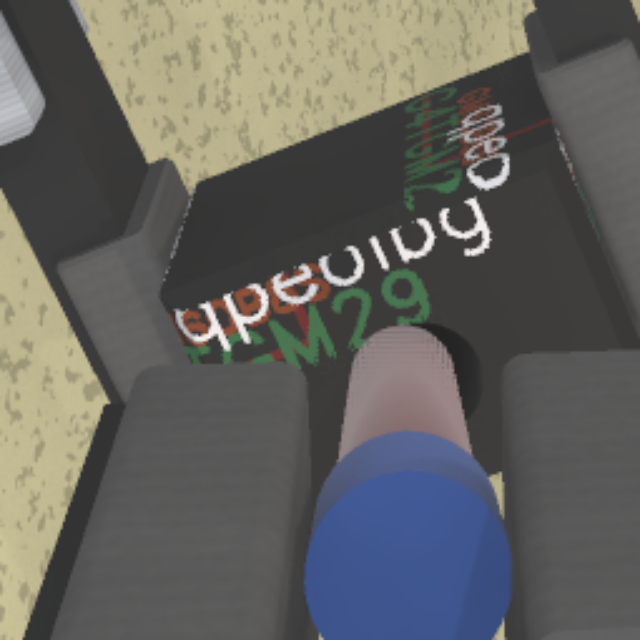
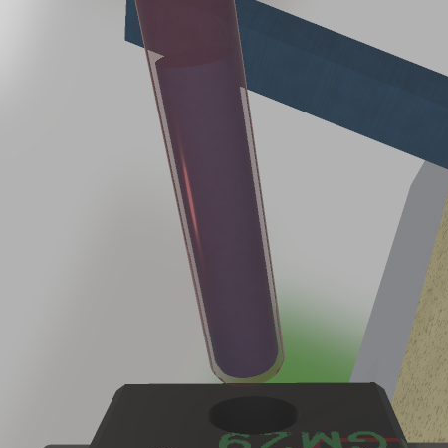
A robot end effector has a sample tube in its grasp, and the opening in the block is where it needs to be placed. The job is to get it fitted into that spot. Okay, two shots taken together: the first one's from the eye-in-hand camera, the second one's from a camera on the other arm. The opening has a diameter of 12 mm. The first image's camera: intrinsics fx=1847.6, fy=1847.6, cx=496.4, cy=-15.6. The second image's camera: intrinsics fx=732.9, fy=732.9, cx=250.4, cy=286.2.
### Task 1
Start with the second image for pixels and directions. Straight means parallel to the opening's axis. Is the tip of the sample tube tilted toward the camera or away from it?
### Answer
away
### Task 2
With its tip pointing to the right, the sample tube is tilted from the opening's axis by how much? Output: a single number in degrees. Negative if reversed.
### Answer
7
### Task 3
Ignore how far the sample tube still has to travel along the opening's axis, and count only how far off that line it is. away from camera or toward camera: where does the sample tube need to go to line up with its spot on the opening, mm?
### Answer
away from camera, 5.1 mm
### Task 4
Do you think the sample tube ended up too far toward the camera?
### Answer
Yes
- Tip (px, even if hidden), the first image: [402, 375]
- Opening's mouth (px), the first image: [419, 381]
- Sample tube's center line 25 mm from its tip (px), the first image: [404, 428]
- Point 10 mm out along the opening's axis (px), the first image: [419, 433]
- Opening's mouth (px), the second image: [253, 414]
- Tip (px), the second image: [248, 365]
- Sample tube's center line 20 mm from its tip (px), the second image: [222, 215]
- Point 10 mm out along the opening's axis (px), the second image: [252, 341]
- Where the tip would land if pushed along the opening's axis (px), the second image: [249, 431]
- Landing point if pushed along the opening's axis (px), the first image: [403, 333]
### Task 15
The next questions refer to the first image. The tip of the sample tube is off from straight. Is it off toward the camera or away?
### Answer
away
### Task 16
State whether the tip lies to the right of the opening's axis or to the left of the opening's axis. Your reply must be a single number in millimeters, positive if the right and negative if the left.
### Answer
-1.5
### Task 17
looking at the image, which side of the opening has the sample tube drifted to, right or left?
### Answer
left
